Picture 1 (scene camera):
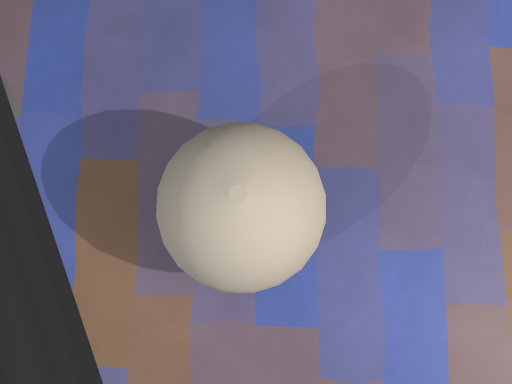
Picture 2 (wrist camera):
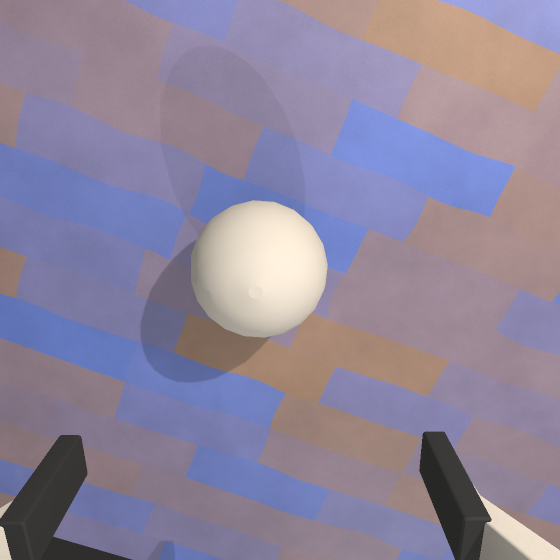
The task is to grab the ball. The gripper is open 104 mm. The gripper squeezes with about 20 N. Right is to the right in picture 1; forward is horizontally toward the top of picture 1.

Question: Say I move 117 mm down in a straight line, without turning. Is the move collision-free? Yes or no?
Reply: Yes
